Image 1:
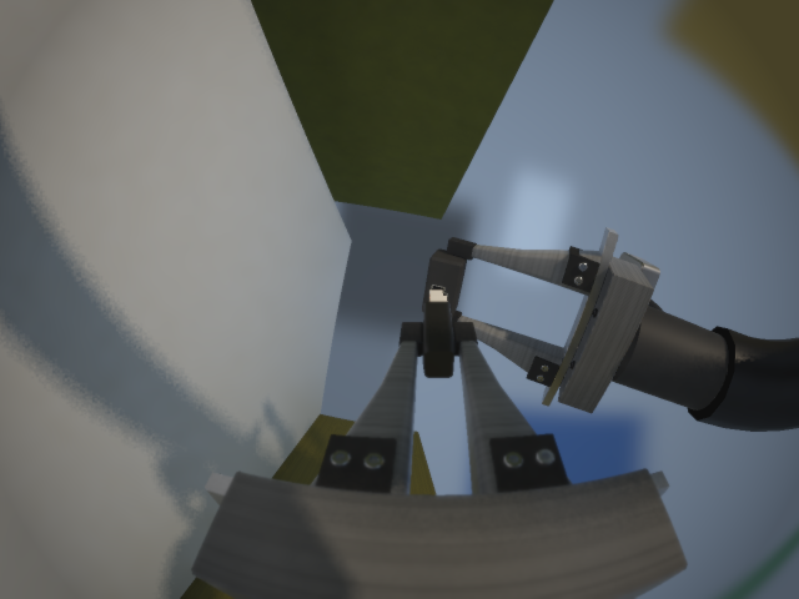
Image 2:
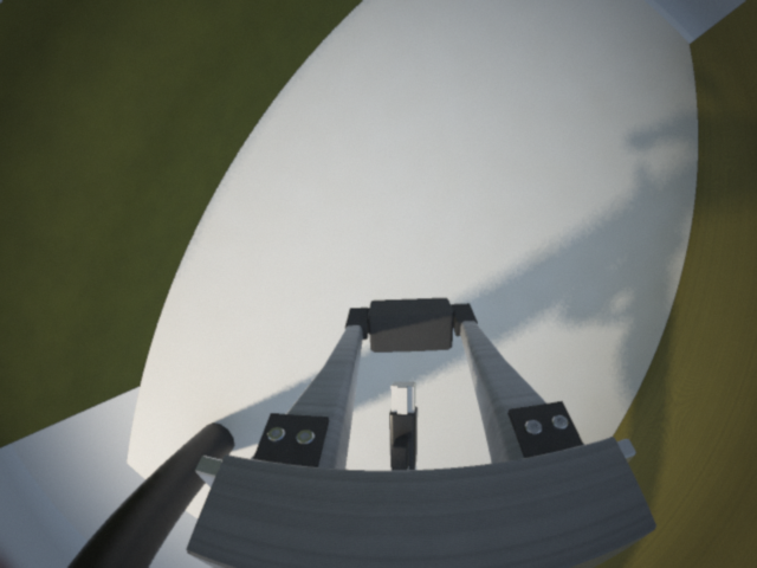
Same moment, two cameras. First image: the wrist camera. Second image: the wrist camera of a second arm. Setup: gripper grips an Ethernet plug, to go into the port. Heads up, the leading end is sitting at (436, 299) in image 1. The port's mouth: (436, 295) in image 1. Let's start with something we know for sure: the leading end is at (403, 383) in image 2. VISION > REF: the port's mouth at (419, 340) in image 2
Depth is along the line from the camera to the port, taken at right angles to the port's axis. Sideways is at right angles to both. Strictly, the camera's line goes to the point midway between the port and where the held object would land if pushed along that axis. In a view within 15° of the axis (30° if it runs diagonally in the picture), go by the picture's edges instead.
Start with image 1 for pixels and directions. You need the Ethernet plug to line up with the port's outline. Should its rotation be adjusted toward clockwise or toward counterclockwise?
It should be adjusted toward clockwise.
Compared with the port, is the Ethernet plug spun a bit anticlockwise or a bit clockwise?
anticlockwise
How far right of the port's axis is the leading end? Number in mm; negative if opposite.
0.8
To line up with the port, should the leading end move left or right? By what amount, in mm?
0.8 mm left
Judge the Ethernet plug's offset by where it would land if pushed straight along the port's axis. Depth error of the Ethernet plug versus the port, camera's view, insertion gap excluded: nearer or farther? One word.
nearer
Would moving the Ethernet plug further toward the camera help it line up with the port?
No
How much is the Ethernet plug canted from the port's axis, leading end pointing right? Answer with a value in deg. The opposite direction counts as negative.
-14
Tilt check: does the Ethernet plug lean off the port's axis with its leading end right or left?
left
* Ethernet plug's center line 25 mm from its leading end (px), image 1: (437, 324)
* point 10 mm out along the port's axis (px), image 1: (432, 302)
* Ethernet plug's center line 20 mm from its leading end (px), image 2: (403, 418)
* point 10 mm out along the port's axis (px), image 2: (419, 358)
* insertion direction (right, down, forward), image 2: [-0.06, -0.96, -0.29]
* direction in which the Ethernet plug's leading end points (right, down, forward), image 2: [-0.03, -1.00, -0.03]
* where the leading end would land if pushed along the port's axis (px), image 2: (402, 345)
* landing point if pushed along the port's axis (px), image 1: (445, 284)
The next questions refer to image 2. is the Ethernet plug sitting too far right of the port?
no
